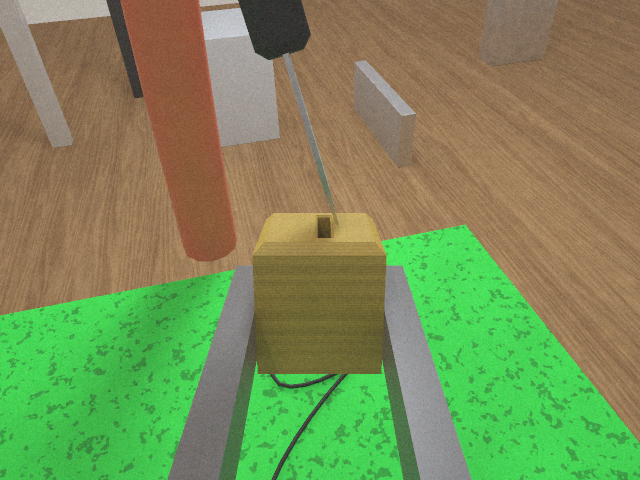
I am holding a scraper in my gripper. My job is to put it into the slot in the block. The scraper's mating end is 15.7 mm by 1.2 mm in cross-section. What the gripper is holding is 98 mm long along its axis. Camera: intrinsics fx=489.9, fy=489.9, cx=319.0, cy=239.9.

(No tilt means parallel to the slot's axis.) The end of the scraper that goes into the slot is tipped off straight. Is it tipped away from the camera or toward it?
away

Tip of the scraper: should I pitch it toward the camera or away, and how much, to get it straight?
Toward, 3°

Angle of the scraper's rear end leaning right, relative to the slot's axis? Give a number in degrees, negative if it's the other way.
-17

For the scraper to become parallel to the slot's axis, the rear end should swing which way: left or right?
Right

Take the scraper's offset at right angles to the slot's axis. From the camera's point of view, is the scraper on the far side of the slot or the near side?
The far side

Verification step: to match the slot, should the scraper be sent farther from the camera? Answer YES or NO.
NO

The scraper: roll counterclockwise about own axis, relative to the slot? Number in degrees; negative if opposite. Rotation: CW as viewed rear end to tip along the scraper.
2

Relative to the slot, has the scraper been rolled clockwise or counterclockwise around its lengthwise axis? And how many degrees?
Counterclockwise, 2 degrees

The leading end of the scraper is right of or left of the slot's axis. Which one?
Right

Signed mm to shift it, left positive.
2.7 mm

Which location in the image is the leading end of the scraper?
x=336, y=218

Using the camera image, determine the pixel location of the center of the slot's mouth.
x=324, y=225

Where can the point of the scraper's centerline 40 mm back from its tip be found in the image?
x=281, y=36

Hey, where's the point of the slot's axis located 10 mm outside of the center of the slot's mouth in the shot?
x=324, y=181

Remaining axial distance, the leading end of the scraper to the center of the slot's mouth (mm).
1.2 mm

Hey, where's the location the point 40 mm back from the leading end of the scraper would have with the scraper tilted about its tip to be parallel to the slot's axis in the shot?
x=338, y=28

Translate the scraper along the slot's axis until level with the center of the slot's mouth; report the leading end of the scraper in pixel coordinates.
x=336, y=223
